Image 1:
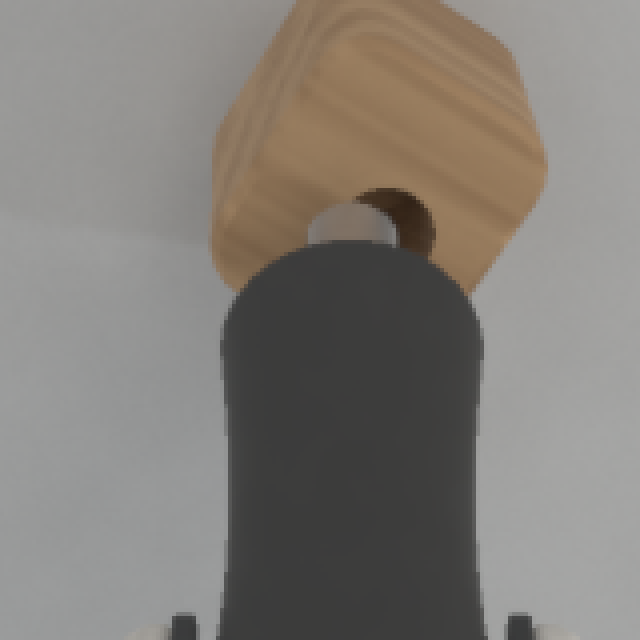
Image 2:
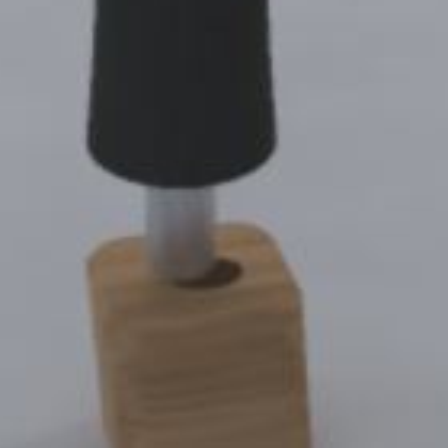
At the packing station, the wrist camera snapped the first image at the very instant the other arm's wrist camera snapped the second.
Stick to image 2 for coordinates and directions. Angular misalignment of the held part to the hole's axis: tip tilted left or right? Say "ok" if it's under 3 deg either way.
left

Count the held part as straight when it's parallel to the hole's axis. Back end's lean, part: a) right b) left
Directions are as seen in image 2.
a

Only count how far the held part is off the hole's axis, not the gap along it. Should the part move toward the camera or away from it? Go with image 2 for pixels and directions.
away

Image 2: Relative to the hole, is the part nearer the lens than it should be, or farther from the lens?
Nearer

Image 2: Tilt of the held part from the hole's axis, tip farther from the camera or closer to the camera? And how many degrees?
farther, 9 deg

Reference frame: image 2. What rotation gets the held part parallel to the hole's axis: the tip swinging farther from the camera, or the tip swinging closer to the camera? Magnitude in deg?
closer, 9 deg
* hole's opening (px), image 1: (385, 235)
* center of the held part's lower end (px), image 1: (351, 240)
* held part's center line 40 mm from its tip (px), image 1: (351, 549)
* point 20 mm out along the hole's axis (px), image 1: (399, 337)
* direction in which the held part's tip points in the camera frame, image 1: [0.00, -0.70, 0.71]
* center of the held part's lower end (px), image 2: (180, 261)
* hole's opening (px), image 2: (205, 273)
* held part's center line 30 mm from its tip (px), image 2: (181, 26)
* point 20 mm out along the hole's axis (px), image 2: (191, 111)
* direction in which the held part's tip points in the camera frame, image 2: [0.08, 0.83, 0.56]
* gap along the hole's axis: 2 mm
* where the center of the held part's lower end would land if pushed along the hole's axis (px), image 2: (182, 280)
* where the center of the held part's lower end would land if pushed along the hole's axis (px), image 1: (350, 229)

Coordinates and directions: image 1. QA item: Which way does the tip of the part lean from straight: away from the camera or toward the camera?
The tip leans 9° toward the camera.

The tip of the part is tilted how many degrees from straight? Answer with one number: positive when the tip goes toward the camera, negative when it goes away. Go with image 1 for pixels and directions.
+9°

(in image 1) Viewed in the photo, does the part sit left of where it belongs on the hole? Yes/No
Yes

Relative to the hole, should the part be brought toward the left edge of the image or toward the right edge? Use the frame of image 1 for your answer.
It should be brought toward the right edge.
